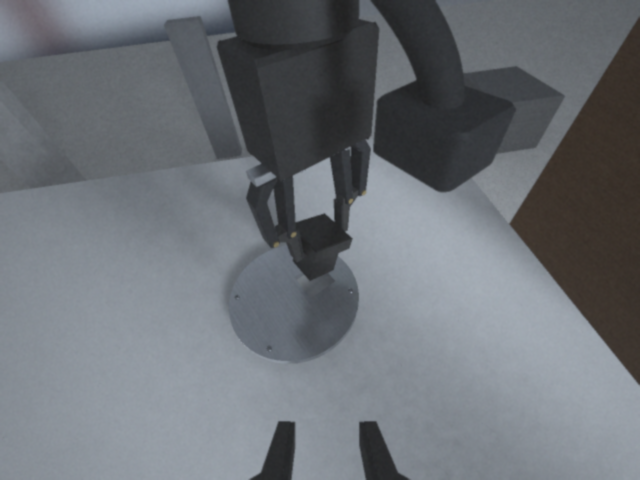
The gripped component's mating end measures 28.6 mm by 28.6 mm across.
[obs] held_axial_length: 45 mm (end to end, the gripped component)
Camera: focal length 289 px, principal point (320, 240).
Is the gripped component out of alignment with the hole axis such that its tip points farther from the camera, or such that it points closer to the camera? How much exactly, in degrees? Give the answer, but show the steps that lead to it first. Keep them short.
Tip at (312, 266)
30 mm back along its center line: (318, 243)
If it were straight, that would be at (309, 247)
The difference has a component of 3.3 px farther from the camera
At about 0.87 px/mm, that's 3.3 / 0.87 = 3.8 mm
Its tail end leans asin(3.8 / 30) = 7° that way, so its tip points closer to the camera
Final answer: closer, 7°
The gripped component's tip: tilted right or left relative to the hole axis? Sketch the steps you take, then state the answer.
Tip at (312, 266)
30 mm back along its center line: (318, 243)
If it were straight, that would be at (309, 247)
The difference has a component of 8.7 px right
At about 1.13 px/mm, that's 8.7 / 1.13 = 7.7 mm
Its tail end leans asin(7.7 / 30) = 15° that way, so its tip points left
Final answer: left
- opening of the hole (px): (314, 279)
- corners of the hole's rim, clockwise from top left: (294, 277), (318, 262), (335, 281), (311, 297)
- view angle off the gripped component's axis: 45°
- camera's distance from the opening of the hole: 29.7 cm
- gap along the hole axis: 22.1 mm
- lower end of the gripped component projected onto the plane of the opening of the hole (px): (314, 279)
